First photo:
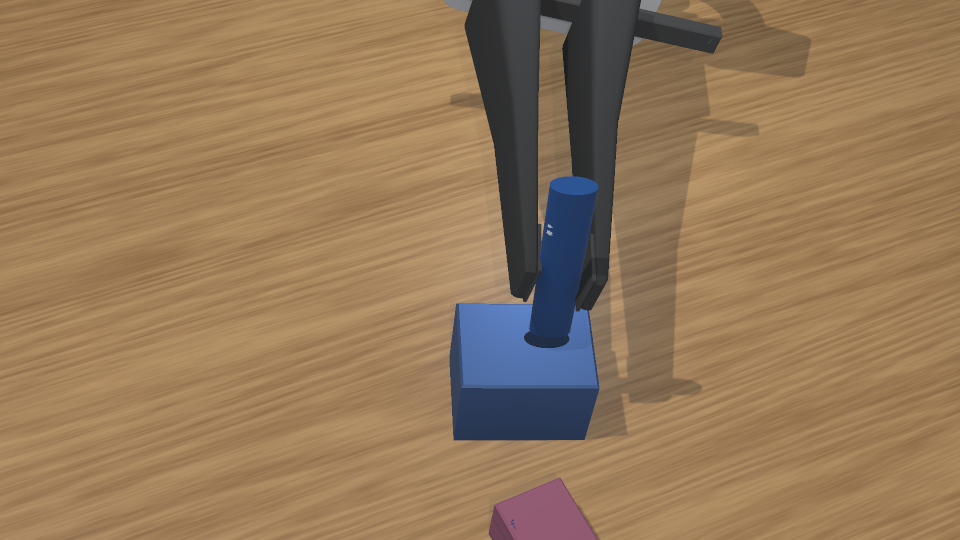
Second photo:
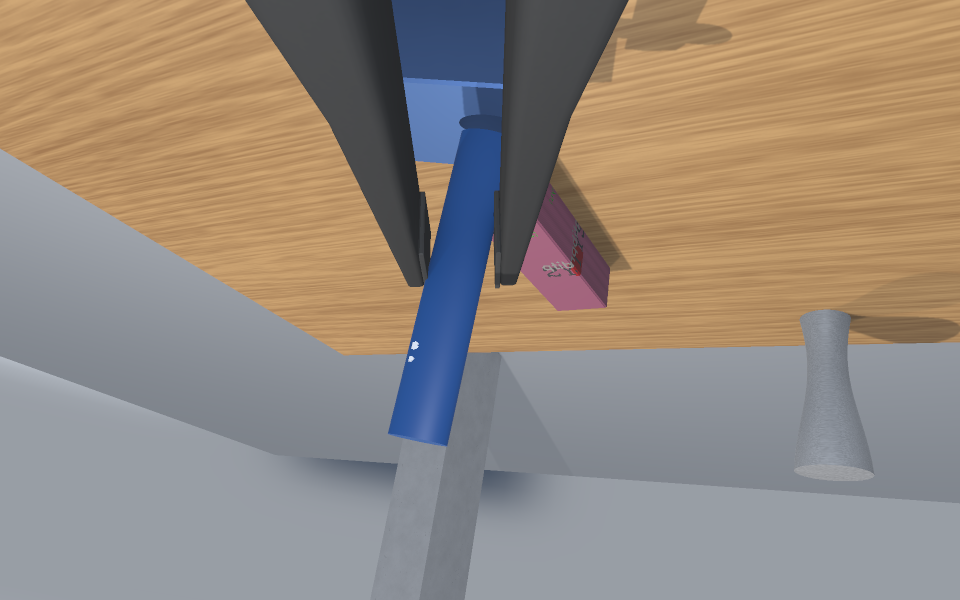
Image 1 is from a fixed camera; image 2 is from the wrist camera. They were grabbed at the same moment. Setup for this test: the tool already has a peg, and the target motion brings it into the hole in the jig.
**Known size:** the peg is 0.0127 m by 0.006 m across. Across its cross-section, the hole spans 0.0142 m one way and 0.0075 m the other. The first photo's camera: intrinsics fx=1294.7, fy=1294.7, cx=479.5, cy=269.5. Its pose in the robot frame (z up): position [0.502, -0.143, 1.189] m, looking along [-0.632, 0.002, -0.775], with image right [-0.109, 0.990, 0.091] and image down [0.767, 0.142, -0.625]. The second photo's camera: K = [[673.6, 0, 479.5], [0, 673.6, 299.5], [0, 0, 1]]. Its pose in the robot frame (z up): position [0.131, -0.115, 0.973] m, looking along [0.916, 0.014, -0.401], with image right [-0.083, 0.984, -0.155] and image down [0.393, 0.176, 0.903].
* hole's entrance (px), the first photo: [546, 338]
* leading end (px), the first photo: [549, 329]
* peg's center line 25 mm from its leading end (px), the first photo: [557, 285]
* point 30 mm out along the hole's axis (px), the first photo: [560, 277]
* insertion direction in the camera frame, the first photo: [-0.09, 0.63, 0.78]
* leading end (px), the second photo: [487, 136]
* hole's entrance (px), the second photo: [487, 125]
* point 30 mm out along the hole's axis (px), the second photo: [467, 231]
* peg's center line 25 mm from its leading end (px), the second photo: [465, 230]
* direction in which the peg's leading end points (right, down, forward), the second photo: [0.20, -0.93, 0.31]
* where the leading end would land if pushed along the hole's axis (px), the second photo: [489, 123]
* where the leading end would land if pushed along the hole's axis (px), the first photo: [548, 336]
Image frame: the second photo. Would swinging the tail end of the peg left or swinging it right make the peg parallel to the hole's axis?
right
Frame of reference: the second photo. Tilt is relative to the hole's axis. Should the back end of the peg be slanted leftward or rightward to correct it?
It should be slanted rightward.
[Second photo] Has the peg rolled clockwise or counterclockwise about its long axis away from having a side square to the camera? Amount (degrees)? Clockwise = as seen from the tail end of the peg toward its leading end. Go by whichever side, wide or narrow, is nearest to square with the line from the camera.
8° counterclockwise
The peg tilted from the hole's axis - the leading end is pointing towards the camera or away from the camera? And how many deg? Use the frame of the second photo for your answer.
6° towards
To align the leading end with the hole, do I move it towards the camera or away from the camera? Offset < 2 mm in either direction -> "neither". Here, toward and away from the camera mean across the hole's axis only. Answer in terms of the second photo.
neither
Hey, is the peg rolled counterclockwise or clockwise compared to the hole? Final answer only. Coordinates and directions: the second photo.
clockwise
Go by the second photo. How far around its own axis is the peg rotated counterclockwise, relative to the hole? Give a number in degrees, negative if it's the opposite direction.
-4
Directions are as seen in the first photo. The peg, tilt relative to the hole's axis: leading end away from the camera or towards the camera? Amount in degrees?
6° away
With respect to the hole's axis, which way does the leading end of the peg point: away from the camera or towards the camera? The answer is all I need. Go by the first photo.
away
